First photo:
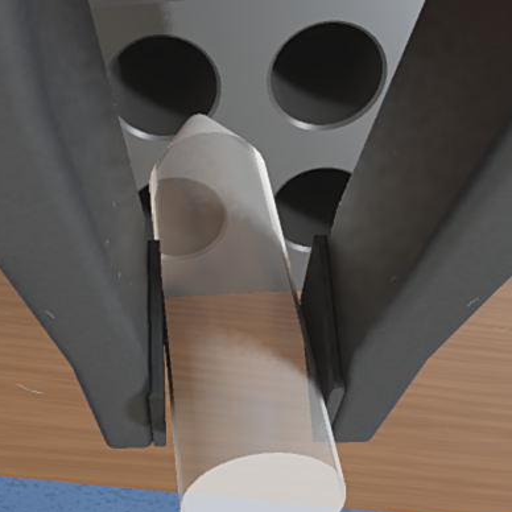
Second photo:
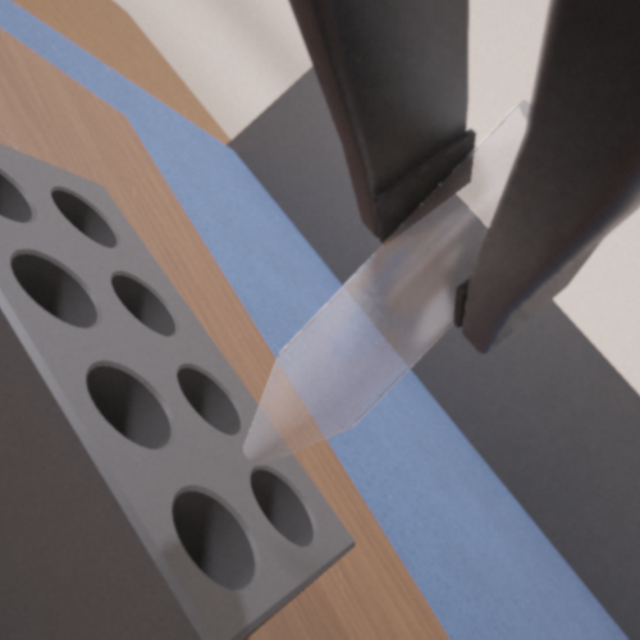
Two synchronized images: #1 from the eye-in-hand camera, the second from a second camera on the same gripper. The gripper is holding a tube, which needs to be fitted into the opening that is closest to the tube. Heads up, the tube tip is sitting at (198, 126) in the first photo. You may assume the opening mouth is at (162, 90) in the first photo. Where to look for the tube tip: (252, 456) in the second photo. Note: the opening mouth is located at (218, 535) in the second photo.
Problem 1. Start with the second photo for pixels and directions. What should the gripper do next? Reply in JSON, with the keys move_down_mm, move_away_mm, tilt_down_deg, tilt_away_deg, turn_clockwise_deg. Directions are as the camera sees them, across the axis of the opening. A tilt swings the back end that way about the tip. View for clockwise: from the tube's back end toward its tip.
{"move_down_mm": 7.0, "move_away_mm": -0.6, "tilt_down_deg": 5, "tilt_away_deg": -1, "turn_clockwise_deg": 0}
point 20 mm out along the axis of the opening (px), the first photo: (160, 148)
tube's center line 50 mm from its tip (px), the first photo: (230, 313)
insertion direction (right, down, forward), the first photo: [0.02, -0.74, 0.67]
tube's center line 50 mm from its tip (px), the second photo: (434, 267)
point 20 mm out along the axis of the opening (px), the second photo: (295, 467)
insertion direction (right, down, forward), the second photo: [-0.75, 0.66, 0.05]
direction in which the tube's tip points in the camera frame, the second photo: [-0.69, 0.72, 0.03]
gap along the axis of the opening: 14.7 mm
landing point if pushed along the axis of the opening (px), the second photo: (196, 505)
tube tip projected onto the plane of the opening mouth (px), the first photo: (198, 84)
